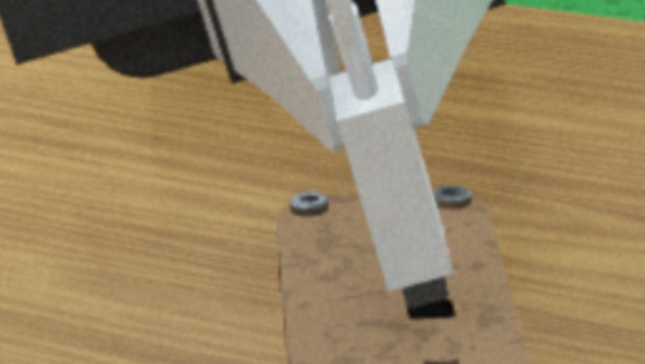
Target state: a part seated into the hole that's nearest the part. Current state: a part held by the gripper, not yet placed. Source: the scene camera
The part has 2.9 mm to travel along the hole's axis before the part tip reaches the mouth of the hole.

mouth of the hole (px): (430, 309)
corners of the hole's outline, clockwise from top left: (404, 300), (452, 298), (456, 317), (408, 320)
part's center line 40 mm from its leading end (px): (353, 46)
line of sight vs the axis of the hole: 66.1°
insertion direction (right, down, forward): [0.07, 0.93, 0.37]
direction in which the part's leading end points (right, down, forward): [0.31, 0.89, 0.34]
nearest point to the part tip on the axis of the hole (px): (430, 291)
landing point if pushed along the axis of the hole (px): (427, 312)
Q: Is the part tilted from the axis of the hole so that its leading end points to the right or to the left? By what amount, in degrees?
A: right, 14.0°
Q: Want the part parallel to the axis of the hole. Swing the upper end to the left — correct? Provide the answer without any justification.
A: no
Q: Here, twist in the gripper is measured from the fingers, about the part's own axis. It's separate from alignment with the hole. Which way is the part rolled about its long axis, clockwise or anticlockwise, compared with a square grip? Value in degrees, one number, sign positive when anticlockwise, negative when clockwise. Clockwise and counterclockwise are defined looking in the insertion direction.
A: 0.0
